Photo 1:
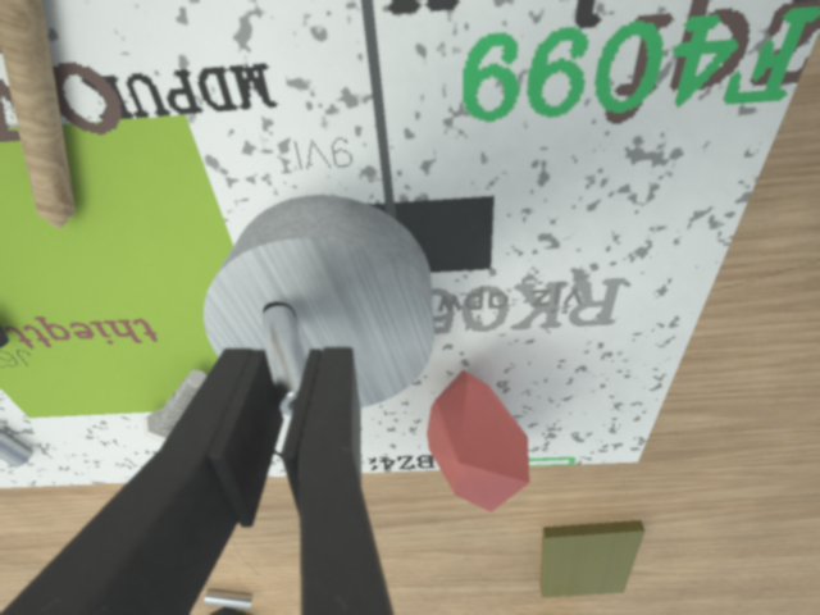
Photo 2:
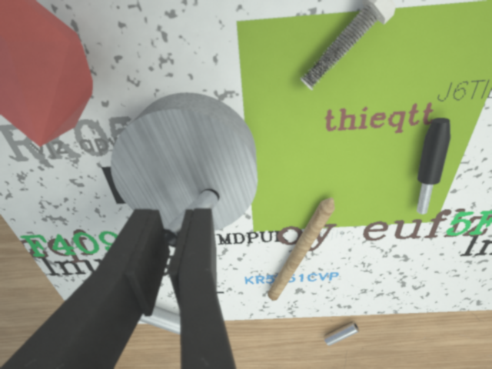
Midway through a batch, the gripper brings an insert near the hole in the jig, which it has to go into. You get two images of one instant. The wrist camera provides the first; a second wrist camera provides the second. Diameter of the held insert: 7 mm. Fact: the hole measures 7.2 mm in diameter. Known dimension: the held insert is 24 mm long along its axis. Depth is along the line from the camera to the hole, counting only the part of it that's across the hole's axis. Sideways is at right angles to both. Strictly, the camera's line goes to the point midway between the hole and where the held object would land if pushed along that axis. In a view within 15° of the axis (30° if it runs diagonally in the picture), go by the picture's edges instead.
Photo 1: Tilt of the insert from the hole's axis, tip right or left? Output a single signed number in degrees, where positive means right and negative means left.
-21

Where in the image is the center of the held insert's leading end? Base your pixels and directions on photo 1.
(278, 318)

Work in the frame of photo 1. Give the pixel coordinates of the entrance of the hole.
(279, 314)

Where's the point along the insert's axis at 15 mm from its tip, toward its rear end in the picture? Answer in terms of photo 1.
(290, 368)

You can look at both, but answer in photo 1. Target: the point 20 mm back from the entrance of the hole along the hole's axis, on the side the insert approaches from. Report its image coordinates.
(254, 383)

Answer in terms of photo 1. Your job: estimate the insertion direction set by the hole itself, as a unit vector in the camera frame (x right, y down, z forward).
[0.00, -0.63, 0.78]

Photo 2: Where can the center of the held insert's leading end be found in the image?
(209, 198)

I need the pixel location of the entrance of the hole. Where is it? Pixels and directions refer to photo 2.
(210, 196)

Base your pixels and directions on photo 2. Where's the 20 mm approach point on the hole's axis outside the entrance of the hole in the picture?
(202, 234)

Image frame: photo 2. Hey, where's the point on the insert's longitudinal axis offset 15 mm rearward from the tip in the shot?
(187, 221)

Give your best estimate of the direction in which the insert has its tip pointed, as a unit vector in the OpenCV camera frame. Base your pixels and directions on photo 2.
[0.36, -0.46, 0.81]

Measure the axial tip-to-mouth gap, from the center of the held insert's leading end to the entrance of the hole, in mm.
1.4

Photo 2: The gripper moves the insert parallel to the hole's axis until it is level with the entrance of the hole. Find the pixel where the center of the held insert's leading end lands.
(209, 196)

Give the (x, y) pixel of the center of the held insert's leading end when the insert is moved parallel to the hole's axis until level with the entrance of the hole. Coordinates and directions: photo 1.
(279, 314)
